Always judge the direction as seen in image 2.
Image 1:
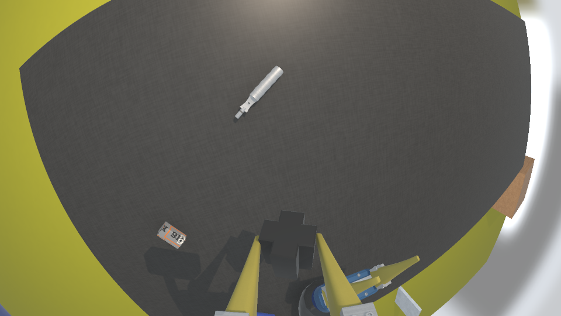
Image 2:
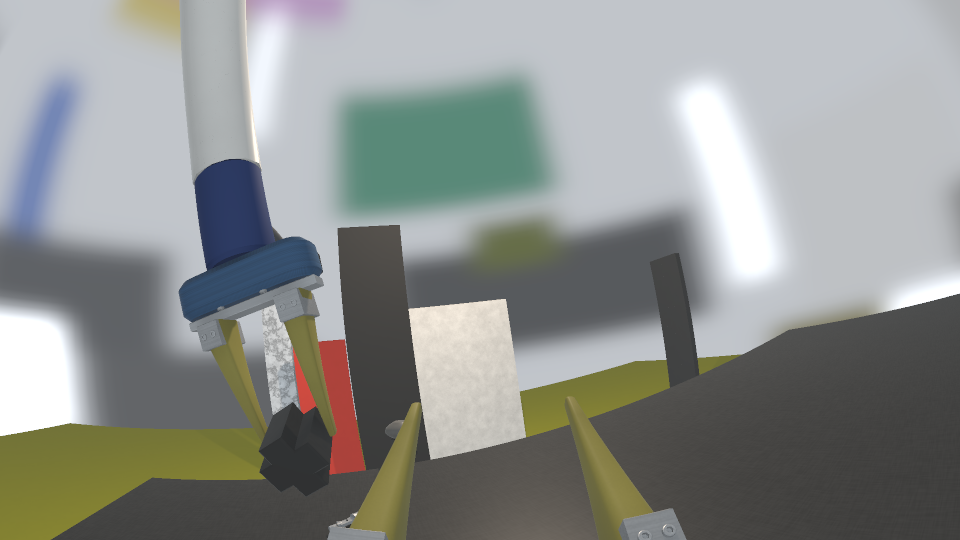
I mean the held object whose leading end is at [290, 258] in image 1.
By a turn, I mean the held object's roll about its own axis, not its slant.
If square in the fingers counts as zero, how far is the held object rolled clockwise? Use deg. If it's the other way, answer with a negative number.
-13
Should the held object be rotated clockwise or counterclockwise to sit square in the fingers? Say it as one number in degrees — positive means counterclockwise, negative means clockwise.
-13
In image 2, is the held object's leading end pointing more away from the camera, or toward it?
Toward
